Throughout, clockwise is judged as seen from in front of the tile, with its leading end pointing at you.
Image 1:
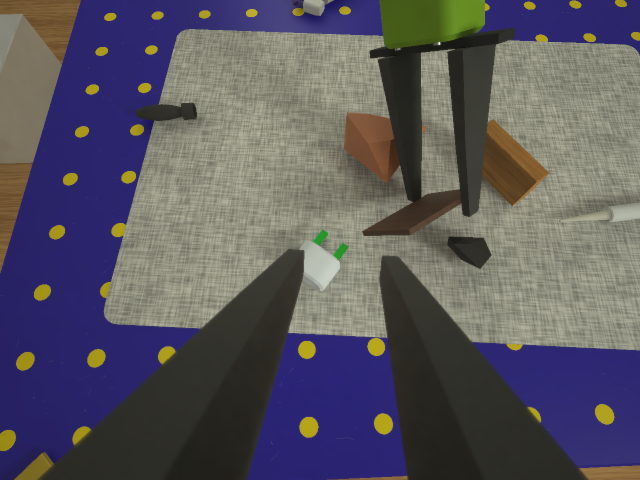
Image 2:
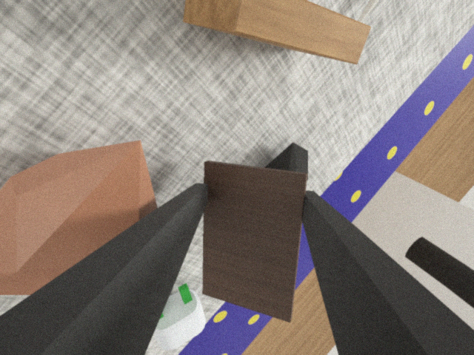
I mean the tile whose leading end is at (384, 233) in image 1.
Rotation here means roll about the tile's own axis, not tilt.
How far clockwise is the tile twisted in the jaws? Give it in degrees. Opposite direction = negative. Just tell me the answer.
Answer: -18.3
